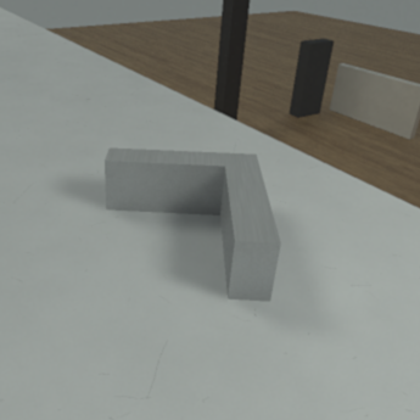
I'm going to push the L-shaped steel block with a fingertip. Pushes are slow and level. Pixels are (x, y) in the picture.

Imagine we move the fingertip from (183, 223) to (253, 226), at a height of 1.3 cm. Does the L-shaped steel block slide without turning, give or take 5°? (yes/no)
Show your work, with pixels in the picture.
In the picture, it goes mostly right.
The center of mass is at (208, 201). Projected to the push's height, it's at (208, 206).
The push's line passes below the center of mass.
Pushing right, below the center of mass, turns it counterclockwise.
Answer: no
